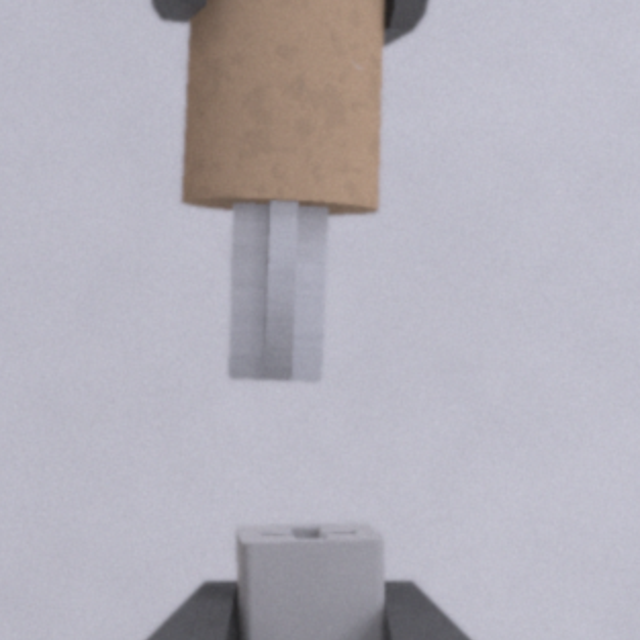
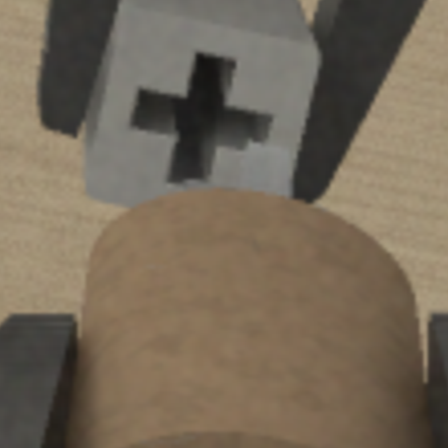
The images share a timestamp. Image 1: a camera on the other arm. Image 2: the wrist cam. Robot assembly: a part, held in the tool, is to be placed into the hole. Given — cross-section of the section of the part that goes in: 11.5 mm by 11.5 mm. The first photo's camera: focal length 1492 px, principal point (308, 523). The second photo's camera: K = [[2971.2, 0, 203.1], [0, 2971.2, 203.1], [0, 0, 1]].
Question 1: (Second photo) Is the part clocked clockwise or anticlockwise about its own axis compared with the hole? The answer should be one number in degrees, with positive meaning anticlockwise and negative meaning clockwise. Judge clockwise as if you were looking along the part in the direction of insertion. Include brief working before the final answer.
Across its tip, its midline runs from (184, 197) to (319, 225)
Matched to the hole, that would run from (185, 196) to (319, 226)
So it's rolled about 0°
So: 0
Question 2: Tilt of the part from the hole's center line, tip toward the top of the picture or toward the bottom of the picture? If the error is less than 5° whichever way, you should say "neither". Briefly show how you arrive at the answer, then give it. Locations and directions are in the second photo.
Tip at (252, 211)
50 mm back along its center line: (252, 433)
If it were straight, that would be at (299, 422)
The difference has a component of 10.7 px toward the bottom of the picture
At about 14.93 px/mm, that's 10.7 / 14.93 = 0.7 mm
Its rear end leans asin(0.7 / 50) = 1° that way, so its tip points toward the top of the picture
So: neither
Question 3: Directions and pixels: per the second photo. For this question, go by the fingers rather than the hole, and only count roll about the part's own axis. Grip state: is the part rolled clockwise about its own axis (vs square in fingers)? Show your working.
Across its tip, its midline runs from (184, 197) to (319, 225)
Square in the fingers, that would run from (183, 211) to (321, 211)
So it's rolled about 13° clockwise
So: Yes
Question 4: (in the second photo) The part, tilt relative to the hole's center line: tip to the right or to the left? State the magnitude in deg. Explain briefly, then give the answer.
Tip at (252, 211)
50 mm back along its center line: (252, 433)
If it were straight, that would be at (299, 422)
The difference has a component of 46.5 px to the left
At about 15.78 px/mm, that's 46.5 / 15.78 = 2.9 mm
Its rear end leans asin(2.9 / 50) = 3° that way, so its tip points to the right
So: Right, 3°
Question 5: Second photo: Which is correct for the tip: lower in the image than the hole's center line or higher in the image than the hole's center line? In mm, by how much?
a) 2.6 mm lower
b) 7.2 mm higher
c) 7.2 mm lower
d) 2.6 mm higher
a
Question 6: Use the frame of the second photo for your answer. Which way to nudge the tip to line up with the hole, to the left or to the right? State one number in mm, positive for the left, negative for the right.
3.2
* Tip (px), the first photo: (274, 380)
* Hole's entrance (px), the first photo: (307, 532)
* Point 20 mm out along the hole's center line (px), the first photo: (305, 371)
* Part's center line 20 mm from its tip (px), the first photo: (280, 217)
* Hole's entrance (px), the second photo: (201, 122)
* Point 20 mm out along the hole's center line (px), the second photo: (212, 183)
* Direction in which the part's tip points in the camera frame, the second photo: [0.01, -0.28, 0.96]
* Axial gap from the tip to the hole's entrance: 18.9 mm
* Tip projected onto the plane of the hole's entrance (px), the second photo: (238, 152)
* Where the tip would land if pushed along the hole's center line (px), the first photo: (277, 531)
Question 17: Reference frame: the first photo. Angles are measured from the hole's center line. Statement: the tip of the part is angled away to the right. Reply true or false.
false
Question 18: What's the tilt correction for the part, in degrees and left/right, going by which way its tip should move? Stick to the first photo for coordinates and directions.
3° right
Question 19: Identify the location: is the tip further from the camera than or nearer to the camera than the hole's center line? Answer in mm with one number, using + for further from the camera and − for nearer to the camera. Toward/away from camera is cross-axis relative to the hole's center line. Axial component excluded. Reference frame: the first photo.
1.6
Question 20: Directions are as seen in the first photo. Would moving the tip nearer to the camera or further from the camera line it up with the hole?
Nearer
